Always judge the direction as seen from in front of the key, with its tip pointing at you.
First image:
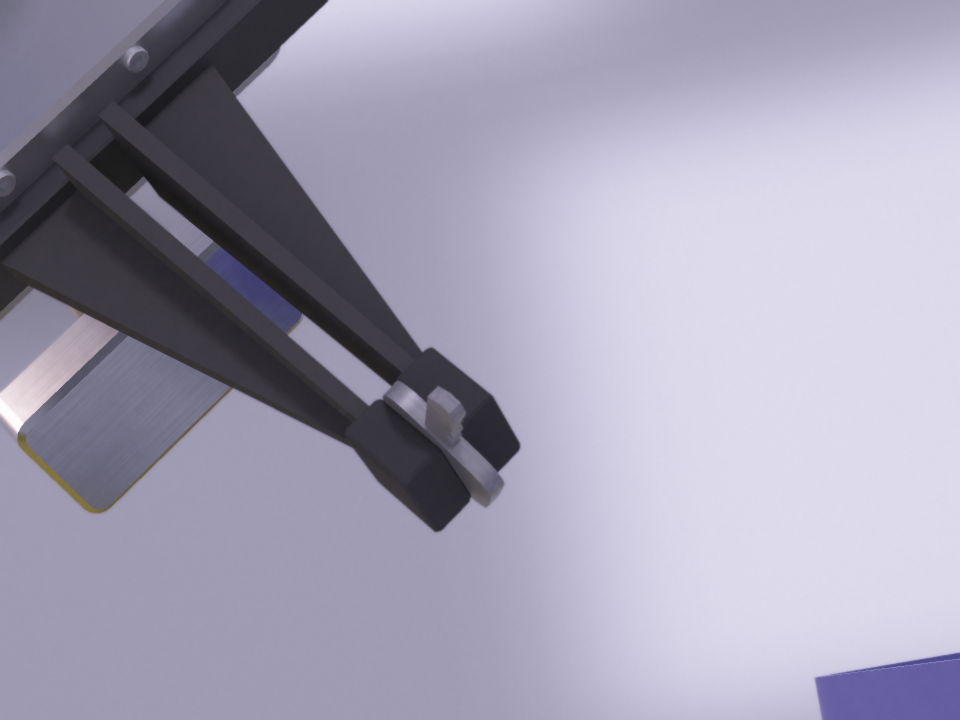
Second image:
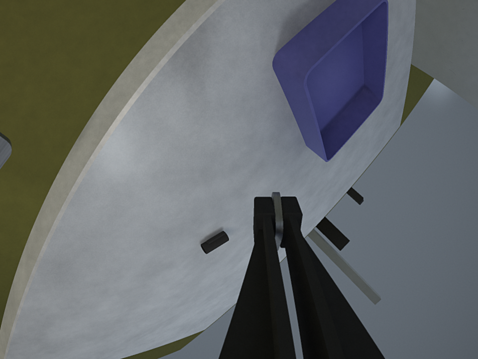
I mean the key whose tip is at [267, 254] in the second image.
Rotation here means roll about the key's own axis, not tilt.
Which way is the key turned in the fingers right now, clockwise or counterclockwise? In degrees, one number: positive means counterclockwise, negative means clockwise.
0
